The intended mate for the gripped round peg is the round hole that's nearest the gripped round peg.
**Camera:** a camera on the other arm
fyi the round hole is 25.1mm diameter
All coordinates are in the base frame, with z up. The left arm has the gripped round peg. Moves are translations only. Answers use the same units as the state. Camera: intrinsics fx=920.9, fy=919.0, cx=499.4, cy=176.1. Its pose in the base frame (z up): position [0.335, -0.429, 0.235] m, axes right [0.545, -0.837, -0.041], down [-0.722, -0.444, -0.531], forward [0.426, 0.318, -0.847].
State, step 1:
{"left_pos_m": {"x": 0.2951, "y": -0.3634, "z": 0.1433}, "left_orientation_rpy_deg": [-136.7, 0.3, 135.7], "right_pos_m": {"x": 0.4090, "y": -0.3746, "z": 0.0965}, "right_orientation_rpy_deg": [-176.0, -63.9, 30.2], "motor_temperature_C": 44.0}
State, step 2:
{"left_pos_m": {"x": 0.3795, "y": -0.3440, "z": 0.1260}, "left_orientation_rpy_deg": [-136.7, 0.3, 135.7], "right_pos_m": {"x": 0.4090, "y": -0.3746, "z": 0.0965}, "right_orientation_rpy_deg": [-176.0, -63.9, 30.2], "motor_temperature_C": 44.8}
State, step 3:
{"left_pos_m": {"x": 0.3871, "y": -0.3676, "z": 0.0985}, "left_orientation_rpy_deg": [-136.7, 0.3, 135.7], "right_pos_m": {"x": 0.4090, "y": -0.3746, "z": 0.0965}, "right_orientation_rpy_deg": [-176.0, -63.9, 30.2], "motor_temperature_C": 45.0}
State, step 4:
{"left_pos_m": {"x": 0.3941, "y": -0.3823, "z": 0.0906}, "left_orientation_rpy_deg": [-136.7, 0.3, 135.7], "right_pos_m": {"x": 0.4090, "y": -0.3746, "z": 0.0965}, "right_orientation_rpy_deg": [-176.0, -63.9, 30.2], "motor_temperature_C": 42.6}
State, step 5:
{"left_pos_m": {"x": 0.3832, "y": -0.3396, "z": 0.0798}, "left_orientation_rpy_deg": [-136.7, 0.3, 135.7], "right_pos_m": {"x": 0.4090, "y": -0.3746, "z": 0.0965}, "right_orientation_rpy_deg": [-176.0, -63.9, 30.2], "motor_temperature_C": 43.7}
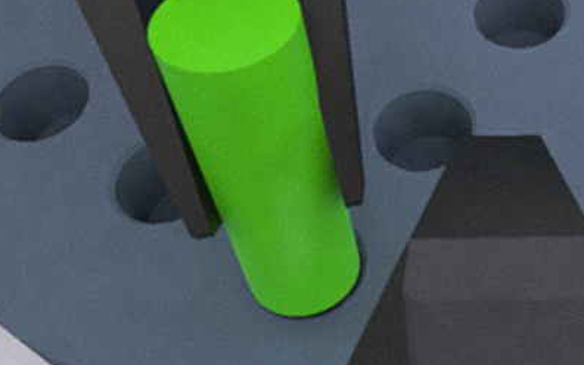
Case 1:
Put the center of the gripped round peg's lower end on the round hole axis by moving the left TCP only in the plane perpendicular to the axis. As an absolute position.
{"x": 0.3851, "y": -0.3379, "z": 0.0798}
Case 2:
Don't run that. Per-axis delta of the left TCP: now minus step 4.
{"x": -0.0109, "y": 0.0427, "z": -0.0108}
